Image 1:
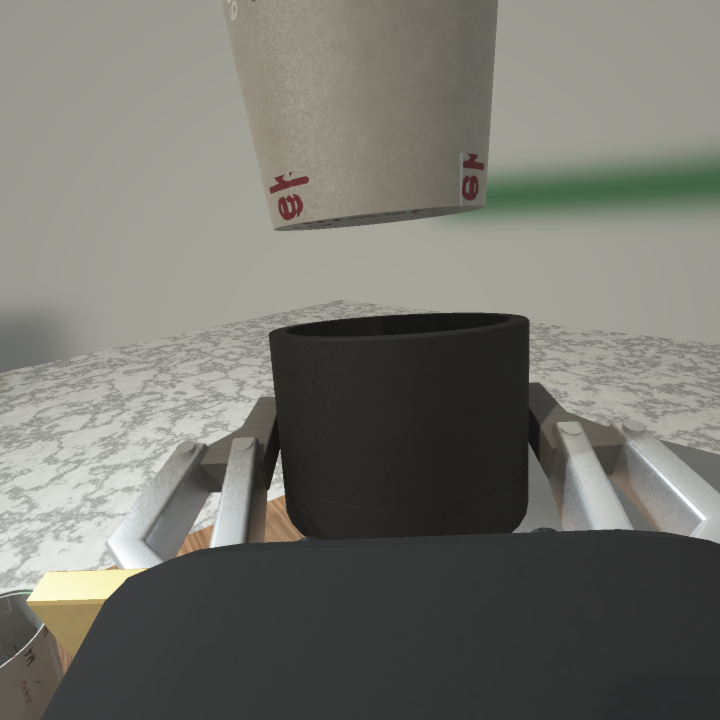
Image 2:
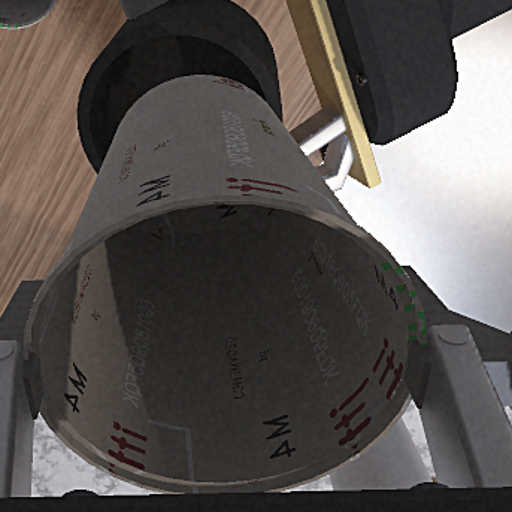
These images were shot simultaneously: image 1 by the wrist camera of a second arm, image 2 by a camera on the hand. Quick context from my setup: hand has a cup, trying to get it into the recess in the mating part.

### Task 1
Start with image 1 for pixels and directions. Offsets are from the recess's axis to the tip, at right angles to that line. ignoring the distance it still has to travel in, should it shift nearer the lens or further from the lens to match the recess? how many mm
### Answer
further from the lens, 9 mm
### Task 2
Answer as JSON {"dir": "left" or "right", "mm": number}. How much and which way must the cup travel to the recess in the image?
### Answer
{"dir": "right", "mm": 3}
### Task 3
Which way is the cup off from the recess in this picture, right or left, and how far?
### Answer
Left, 3 mm
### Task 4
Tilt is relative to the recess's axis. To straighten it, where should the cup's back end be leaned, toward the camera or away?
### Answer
It should be leaned away from the camera.
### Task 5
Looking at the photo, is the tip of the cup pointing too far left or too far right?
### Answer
It's pointing too far right.
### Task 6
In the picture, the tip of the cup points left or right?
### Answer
right
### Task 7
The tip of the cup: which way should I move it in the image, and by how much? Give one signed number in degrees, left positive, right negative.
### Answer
2°
